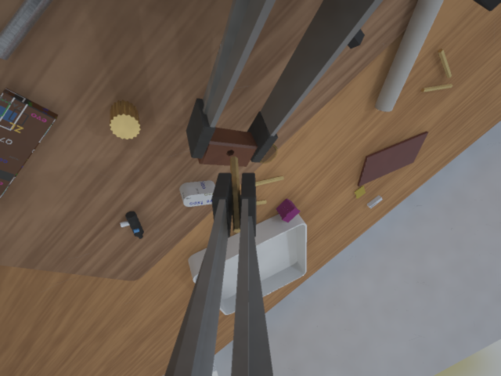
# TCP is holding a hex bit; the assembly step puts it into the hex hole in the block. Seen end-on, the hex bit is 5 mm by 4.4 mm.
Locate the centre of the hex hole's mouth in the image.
(230, 152)

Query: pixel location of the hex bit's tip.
(233, 158)

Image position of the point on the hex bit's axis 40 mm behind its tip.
(237, 213)

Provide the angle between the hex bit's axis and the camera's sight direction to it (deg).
46°

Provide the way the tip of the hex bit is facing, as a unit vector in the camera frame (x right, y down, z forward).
[-0.09, -0.80, 0.59]

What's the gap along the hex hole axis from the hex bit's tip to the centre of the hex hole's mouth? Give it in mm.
6.6 mm

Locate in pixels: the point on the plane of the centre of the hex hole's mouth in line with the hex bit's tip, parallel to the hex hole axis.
(230, 151)

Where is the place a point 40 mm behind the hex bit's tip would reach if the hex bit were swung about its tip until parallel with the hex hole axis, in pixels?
(255, 211)

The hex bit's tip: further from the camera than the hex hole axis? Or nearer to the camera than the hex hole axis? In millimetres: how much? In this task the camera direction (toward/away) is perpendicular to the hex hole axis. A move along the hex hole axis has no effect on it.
Nearer, 1.3 mm

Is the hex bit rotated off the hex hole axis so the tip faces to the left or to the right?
Right

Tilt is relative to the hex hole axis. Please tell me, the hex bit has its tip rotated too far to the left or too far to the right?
Too far to the right.

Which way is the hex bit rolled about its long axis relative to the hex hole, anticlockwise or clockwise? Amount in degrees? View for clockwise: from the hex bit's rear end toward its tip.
Hard to tell from this view: somewhere between 12° clockwise and 31° anticlockwise. A closer look or another angle would help.

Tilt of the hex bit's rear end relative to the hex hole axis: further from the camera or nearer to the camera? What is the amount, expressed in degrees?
Nearer, 4°

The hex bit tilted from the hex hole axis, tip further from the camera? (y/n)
Yes
